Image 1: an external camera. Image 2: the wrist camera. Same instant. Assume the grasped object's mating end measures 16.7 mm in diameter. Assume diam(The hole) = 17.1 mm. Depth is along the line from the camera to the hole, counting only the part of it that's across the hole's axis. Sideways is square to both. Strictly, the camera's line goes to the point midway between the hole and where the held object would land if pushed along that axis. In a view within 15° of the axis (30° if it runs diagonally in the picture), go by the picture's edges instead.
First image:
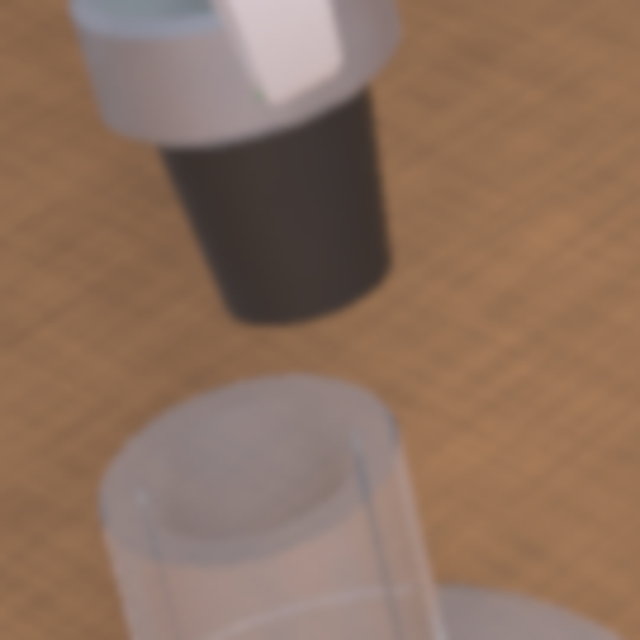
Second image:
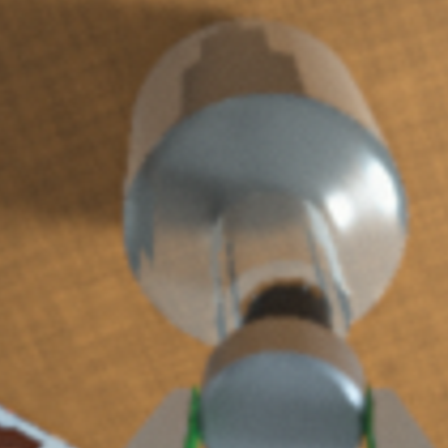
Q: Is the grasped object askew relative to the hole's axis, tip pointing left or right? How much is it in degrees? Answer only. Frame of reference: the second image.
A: right, 7°
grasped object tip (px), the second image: [287, 320]
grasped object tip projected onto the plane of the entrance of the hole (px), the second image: [279, 279]
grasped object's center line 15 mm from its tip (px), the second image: [284, 371]
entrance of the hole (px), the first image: [249, 468]
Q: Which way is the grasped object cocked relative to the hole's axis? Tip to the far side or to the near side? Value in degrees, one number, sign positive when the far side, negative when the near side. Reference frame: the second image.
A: 1
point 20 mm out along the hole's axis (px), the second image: [295, 383]
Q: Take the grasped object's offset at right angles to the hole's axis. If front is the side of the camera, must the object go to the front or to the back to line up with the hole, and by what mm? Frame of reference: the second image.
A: To the back, 8 mm.
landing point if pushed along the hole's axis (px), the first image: [341, 422]
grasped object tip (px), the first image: [308, 281]
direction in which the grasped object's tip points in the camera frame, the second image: [0.00, -0.56, 0.83]
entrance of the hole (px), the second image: [283, 320]
